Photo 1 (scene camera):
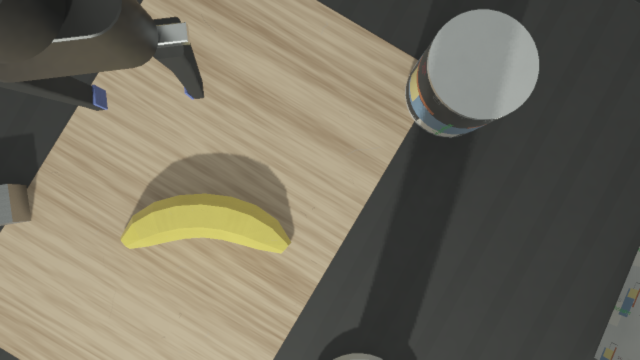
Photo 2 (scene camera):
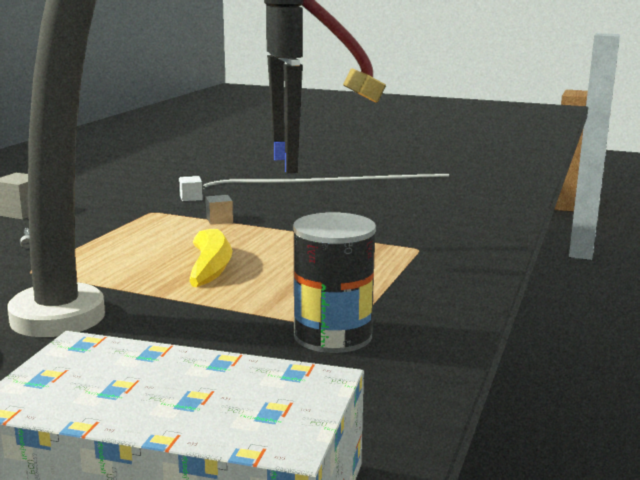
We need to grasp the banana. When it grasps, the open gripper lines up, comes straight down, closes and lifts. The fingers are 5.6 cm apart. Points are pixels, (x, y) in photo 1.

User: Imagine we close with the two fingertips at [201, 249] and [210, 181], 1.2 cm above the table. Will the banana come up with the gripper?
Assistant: Yes
